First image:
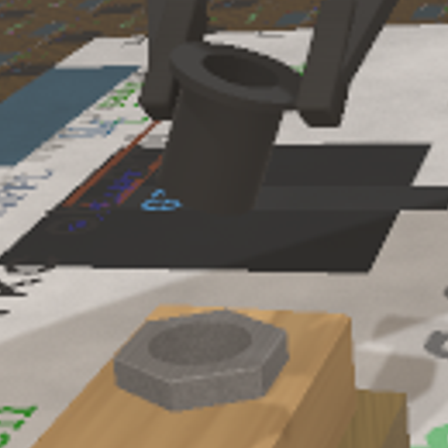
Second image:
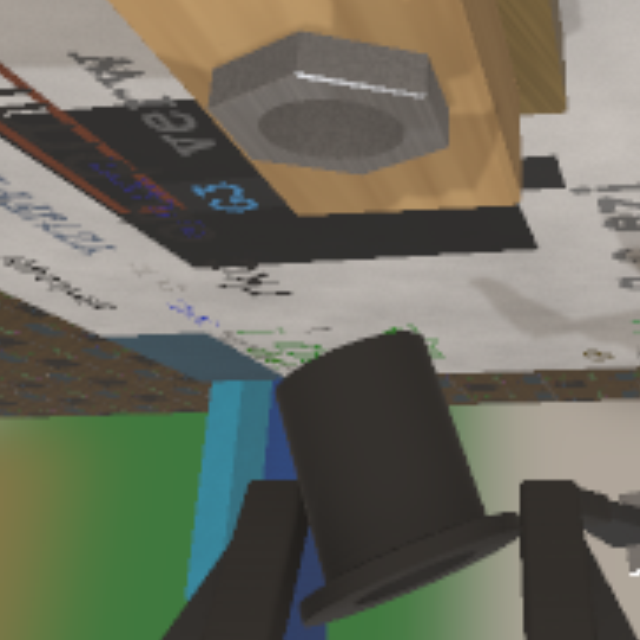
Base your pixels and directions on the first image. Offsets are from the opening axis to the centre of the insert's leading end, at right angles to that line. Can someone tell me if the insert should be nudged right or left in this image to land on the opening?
It should be nudged left.

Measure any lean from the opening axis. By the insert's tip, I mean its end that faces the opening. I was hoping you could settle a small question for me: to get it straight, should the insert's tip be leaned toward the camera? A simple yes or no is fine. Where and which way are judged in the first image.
Yes

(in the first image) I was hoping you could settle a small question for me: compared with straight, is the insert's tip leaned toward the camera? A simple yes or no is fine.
No

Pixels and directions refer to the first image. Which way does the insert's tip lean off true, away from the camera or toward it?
Away

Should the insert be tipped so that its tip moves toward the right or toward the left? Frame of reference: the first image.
Its tip should move toward the right.

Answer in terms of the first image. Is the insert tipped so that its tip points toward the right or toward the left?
Its tip points toward the left.

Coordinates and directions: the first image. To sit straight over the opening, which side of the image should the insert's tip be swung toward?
Right

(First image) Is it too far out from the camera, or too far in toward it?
Too far in toward the camera, 2.0 mm.

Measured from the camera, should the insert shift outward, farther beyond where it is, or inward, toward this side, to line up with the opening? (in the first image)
Outward

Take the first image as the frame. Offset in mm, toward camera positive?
2.0 mm
